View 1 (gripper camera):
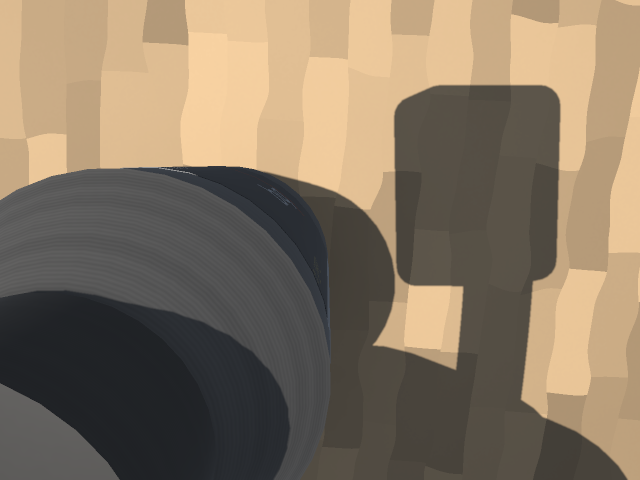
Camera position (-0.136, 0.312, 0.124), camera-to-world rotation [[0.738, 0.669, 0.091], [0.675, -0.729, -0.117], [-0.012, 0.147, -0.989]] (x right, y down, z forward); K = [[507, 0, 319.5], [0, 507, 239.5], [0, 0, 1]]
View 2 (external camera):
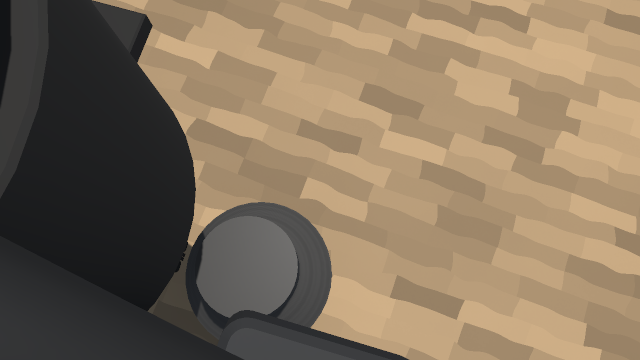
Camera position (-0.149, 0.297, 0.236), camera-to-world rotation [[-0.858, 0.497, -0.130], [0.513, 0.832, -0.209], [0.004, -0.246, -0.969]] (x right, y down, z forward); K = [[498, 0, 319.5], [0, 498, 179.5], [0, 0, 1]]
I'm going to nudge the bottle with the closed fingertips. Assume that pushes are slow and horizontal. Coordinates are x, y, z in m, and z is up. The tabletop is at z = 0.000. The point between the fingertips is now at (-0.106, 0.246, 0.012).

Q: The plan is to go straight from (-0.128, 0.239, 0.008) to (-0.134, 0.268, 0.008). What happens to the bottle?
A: It slides along, and stays upright.
